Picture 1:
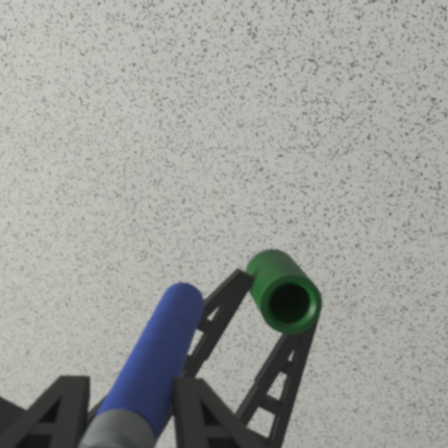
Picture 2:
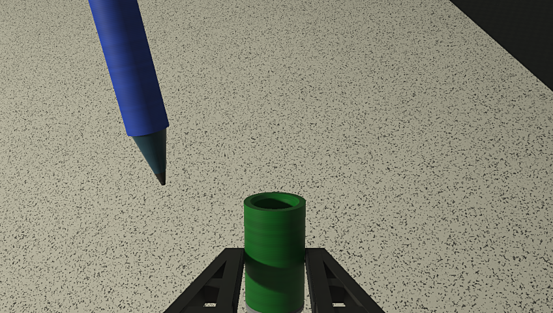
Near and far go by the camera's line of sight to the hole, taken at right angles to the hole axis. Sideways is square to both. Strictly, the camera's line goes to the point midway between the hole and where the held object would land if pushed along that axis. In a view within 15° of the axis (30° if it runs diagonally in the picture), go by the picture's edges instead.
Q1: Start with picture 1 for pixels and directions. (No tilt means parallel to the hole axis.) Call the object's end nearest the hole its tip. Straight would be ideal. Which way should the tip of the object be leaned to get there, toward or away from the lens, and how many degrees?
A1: Toward the lens, 5°

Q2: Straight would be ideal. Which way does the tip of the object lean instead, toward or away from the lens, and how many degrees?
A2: Away from the lens, 5°

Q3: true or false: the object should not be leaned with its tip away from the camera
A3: true

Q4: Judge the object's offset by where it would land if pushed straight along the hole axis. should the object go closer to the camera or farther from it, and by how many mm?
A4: farther from the camera, 18.6 mm

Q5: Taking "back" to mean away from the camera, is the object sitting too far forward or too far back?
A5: too far forward

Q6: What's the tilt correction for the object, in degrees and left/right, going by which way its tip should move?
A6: 10° left

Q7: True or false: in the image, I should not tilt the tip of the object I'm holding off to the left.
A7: False

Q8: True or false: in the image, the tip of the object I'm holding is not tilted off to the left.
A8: True

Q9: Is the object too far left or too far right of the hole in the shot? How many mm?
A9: Left, 20.9 mm

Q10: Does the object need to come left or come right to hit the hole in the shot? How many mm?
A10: Right, 20.9 mm

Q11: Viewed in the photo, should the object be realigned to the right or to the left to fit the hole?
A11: Right
